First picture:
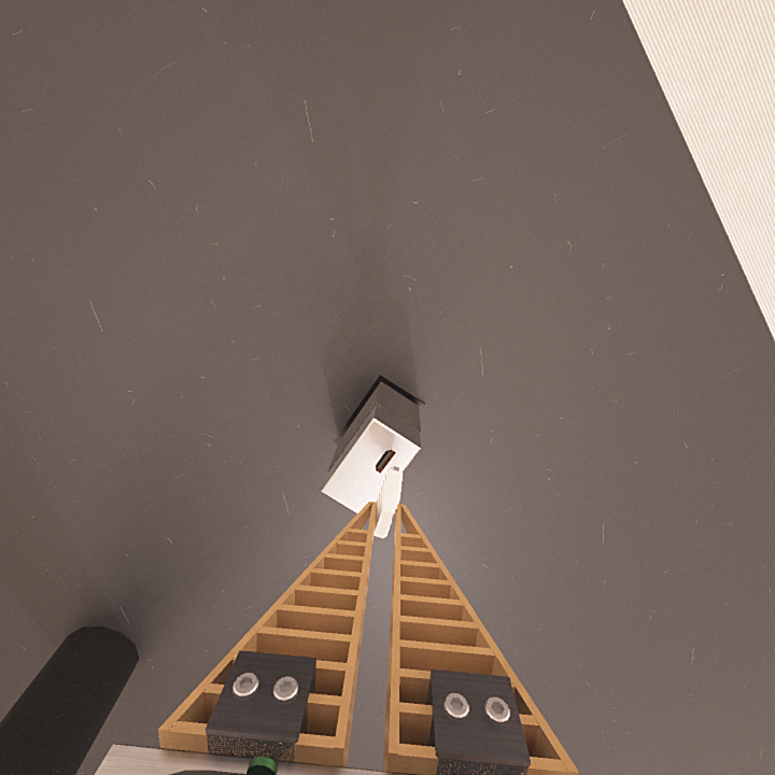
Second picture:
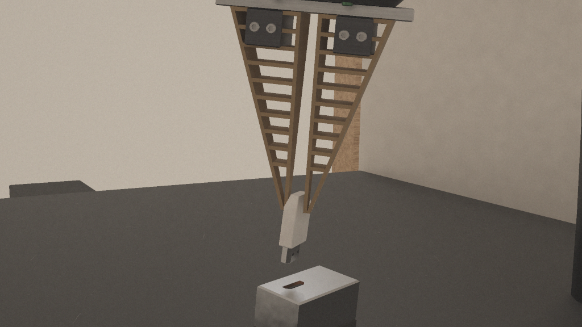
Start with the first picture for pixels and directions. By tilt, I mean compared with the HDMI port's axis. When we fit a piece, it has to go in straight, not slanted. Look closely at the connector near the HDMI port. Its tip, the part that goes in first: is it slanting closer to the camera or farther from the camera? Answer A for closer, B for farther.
A
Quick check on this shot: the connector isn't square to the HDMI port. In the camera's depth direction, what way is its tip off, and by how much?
Toward the camera, 2°
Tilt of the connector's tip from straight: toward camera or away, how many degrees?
Toward, 2°
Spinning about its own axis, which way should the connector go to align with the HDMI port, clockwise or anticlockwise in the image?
It should go clockwise.
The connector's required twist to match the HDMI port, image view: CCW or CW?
CW
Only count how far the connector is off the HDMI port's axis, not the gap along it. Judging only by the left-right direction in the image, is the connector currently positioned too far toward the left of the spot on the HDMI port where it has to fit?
No
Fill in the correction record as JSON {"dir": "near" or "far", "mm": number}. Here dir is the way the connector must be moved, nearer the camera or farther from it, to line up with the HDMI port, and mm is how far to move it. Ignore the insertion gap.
{"dir": "near", "mm": 2.7}
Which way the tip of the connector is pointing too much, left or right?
It points too much to the right.
